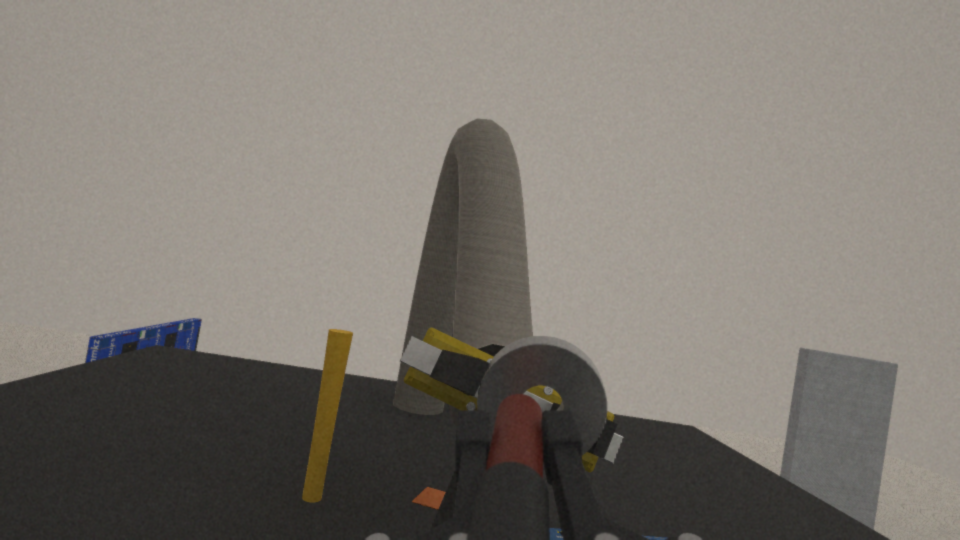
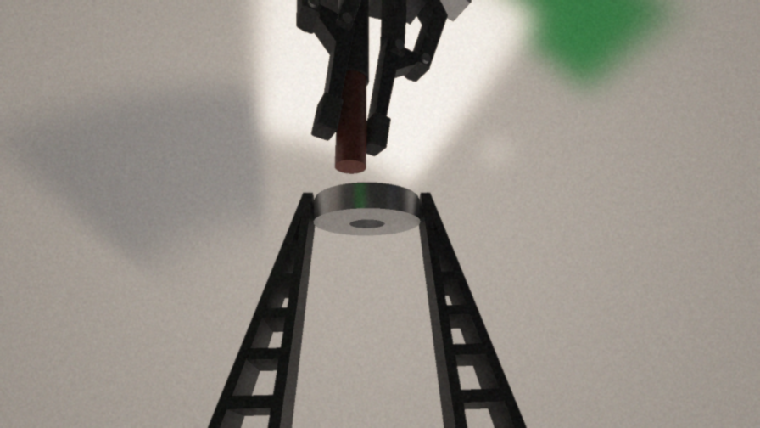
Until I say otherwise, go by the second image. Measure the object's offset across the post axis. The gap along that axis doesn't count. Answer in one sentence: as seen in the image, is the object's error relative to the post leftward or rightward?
Its error is rightward.
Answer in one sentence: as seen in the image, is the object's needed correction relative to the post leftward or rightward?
Its needed correction is leftward.
